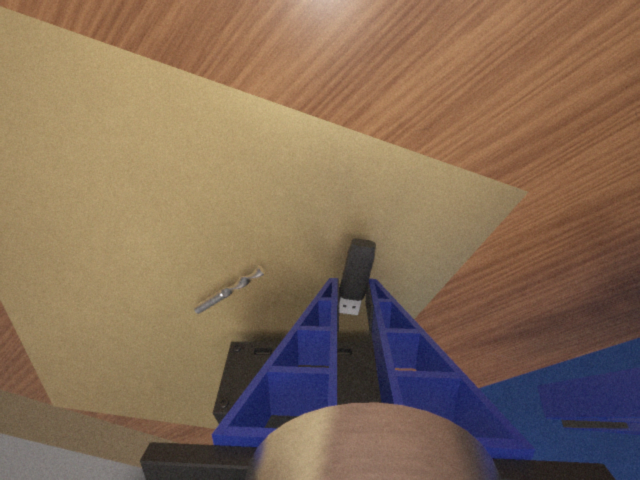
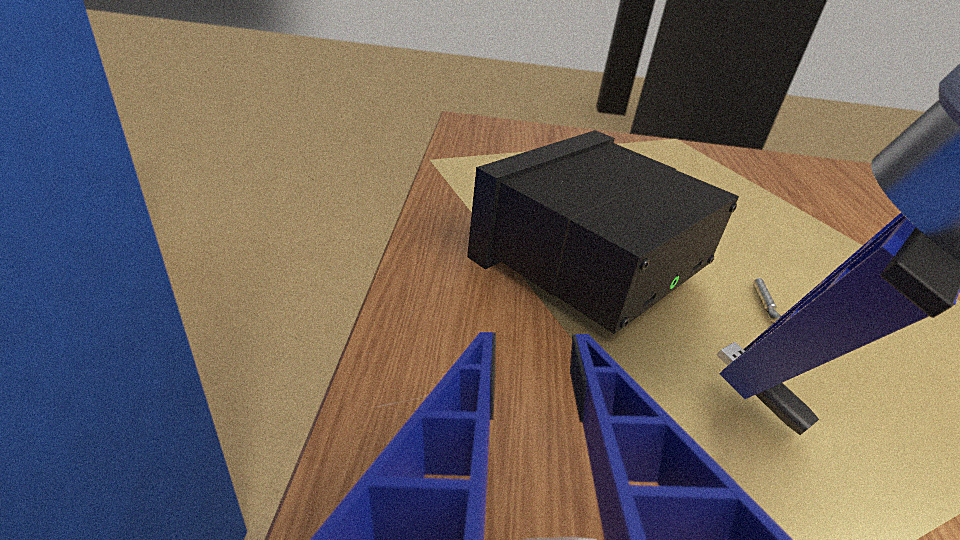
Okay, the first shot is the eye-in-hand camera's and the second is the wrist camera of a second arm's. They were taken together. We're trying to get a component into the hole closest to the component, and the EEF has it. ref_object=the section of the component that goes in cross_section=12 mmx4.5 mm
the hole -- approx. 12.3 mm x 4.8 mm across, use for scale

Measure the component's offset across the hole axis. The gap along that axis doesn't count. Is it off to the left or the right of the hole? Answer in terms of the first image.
right
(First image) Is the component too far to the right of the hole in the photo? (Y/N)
Y
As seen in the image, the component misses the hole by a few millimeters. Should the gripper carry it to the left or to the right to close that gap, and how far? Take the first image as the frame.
To the left, 1.7 mm
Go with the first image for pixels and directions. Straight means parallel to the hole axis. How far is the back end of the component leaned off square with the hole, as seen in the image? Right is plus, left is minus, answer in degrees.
8°
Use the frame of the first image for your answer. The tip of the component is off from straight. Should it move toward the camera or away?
away
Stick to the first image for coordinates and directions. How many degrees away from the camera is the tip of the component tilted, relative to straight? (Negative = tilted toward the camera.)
-11°
